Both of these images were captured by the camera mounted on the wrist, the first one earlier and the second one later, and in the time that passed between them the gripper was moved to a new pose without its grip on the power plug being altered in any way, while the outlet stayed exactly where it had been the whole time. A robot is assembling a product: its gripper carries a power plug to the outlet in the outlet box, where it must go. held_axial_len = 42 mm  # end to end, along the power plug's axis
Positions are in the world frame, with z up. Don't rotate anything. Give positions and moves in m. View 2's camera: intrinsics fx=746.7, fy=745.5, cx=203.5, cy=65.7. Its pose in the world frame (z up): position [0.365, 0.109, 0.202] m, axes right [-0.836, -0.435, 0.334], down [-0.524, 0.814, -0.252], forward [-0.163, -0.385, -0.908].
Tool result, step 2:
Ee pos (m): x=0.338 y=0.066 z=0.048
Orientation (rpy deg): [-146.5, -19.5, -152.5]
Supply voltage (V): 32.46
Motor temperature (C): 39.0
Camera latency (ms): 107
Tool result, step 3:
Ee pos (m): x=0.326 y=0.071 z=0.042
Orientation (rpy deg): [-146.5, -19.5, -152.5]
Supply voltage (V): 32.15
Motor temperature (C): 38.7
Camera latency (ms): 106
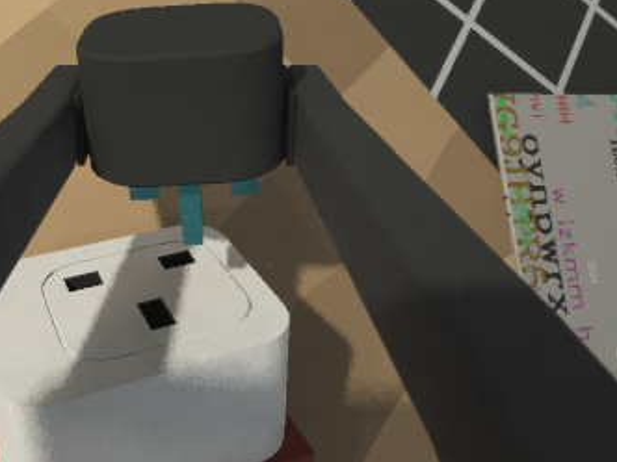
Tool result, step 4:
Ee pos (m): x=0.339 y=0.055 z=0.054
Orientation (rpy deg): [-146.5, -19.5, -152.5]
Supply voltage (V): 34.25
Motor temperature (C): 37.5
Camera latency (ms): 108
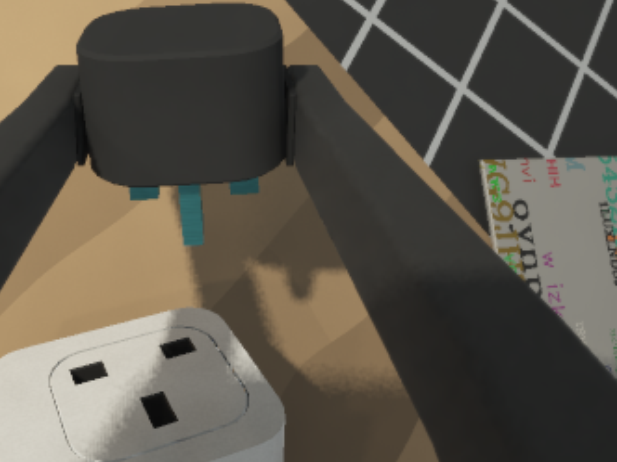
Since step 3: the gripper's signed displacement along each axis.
x=0.013 y=-0.016 z=0.012
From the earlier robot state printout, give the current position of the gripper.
x=0.339 y=0.055 z=0.054
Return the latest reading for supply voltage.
34.25 V
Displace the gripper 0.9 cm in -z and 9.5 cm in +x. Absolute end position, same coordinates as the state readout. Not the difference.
x=0.434 y=0.055 z=0.045
